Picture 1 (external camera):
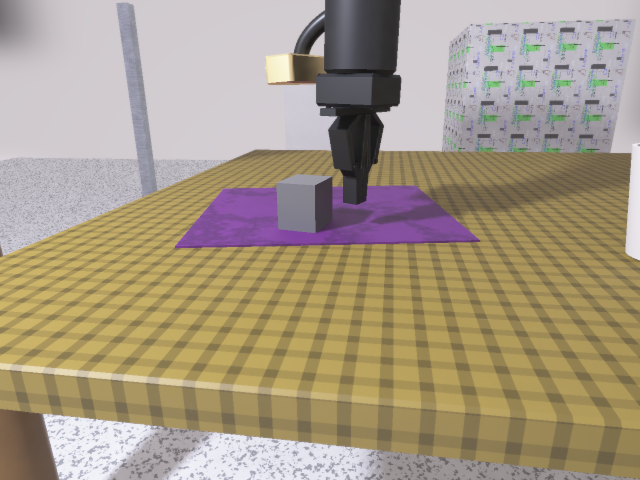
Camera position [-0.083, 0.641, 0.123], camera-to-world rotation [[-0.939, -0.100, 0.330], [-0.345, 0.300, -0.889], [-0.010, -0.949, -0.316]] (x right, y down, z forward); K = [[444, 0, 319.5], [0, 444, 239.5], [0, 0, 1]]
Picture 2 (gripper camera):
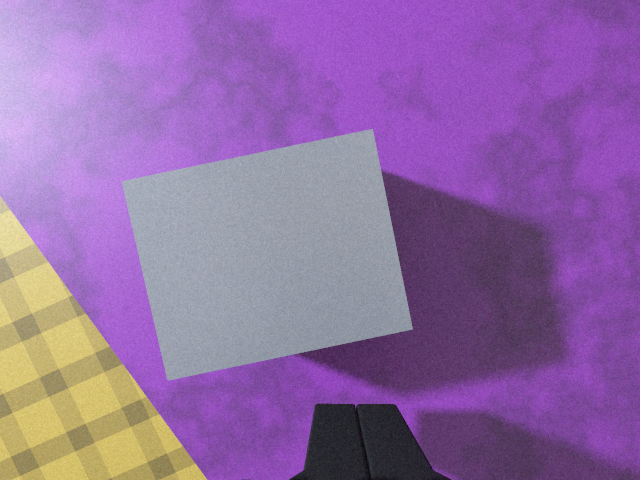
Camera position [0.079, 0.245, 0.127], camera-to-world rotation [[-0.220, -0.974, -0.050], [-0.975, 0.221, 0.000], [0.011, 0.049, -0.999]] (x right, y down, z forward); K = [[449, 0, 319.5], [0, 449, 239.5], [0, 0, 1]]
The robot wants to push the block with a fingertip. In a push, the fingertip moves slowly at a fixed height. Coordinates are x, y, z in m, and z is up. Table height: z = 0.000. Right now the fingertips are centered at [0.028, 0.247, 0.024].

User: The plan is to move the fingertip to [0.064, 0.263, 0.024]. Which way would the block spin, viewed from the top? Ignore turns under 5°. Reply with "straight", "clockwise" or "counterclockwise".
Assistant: clockwise

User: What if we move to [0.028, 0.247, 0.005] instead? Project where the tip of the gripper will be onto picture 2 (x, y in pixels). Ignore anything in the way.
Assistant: [349, 401]

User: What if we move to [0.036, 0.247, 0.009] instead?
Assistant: [343, 377]
